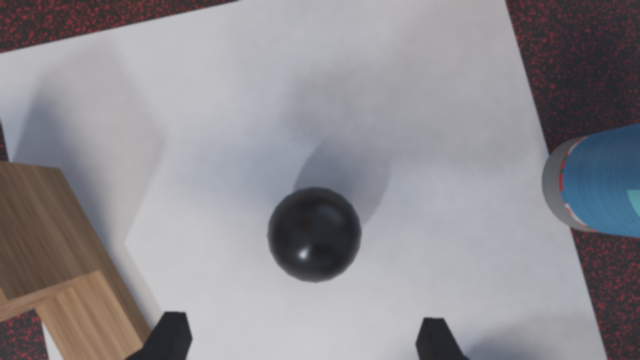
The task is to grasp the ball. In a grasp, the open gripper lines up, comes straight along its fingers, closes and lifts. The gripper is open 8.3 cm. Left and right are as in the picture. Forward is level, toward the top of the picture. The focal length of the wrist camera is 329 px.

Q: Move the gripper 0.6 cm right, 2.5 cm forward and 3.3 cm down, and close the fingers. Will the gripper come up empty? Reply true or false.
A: true

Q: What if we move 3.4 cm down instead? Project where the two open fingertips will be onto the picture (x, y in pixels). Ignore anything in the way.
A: (217, 297) and (394, 301)
